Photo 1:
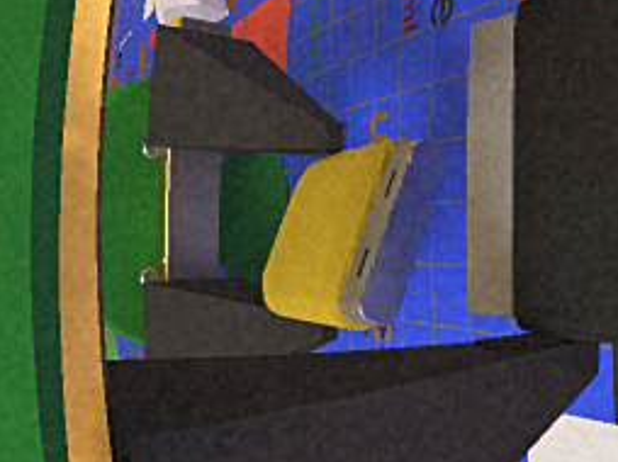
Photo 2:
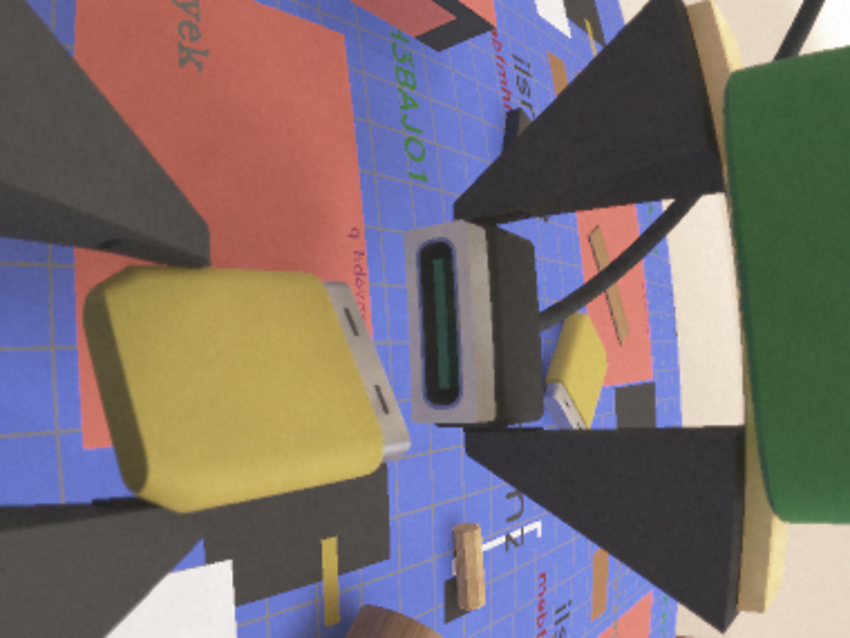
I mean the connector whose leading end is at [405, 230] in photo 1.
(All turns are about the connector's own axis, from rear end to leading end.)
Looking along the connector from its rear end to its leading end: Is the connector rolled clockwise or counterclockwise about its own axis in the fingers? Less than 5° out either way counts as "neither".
counterclockwise
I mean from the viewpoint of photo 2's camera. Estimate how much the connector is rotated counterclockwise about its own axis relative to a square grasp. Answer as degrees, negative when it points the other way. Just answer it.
23
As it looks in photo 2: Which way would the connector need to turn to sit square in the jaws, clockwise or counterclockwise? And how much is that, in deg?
clockwise, 23°
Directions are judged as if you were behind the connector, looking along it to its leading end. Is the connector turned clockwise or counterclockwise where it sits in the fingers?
counterclockwise
